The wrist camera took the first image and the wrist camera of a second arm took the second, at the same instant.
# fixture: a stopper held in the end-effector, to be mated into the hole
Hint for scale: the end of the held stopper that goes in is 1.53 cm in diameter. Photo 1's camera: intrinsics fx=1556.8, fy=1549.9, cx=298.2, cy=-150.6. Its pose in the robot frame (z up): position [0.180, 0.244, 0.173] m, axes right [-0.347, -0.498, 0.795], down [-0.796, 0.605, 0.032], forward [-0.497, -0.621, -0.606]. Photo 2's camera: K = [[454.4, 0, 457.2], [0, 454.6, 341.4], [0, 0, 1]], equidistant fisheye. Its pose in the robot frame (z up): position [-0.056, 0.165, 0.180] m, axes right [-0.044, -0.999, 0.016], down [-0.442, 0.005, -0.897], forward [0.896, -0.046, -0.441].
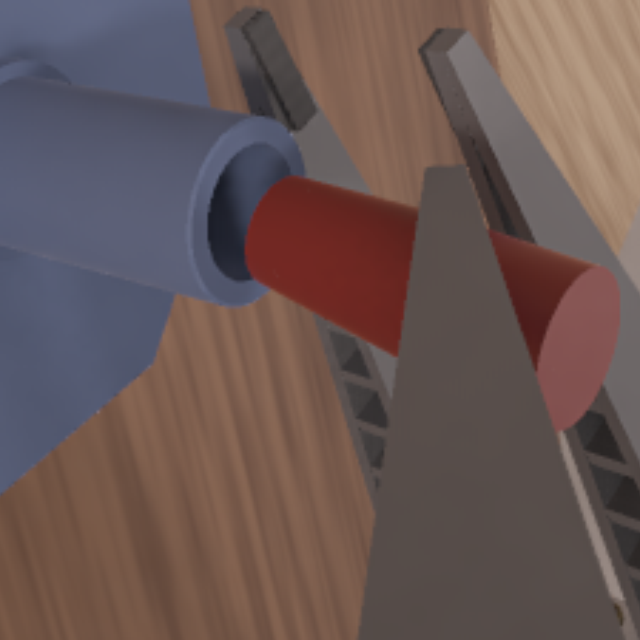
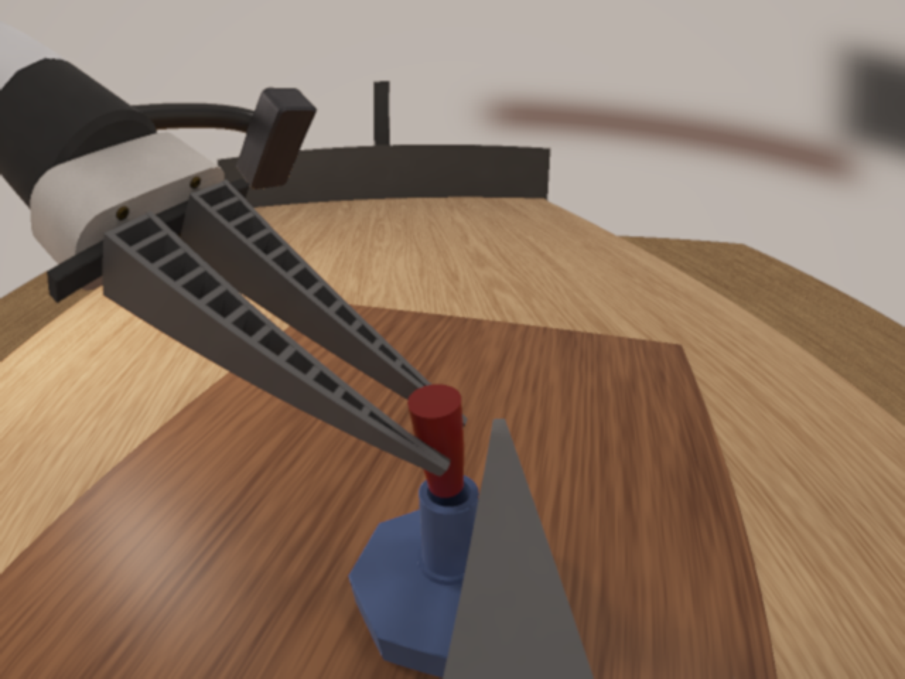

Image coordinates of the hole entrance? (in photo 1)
(252, 211)

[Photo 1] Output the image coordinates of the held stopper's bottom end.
(282, 230)

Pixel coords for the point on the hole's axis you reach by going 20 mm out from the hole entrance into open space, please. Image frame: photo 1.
(399, 244)

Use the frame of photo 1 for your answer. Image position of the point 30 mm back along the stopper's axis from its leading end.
(511, 321)

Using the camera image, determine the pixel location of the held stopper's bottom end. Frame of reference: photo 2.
(446, 483)

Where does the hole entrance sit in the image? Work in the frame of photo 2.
(448, 491)

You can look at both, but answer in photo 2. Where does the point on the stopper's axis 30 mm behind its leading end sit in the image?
(437, 419)

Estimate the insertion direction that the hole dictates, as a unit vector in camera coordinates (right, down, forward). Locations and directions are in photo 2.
[-0.02, 0.90, 0.44]

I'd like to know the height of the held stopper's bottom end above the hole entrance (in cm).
0.5 cm

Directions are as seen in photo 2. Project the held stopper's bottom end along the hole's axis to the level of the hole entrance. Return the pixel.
(446, 493)

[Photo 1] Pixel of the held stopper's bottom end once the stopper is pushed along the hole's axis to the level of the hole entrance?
(250, 222)

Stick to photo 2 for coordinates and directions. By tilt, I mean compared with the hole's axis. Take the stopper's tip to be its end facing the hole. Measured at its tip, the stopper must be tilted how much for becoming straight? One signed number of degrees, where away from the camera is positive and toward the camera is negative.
-5°

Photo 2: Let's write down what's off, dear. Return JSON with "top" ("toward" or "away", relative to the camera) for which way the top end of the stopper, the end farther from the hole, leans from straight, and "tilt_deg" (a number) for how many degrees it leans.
{"top": "toward", "tilt_deg": 5}

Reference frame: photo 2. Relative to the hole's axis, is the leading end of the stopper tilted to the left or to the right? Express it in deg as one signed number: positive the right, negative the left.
5

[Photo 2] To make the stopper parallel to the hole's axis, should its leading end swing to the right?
No

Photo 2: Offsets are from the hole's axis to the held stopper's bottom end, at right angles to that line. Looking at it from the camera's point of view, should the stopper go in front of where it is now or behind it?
behind

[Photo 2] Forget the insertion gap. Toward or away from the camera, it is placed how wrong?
Too much toward the camera

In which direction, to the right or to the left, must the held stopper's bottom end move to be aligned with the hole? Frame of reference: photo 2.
Right
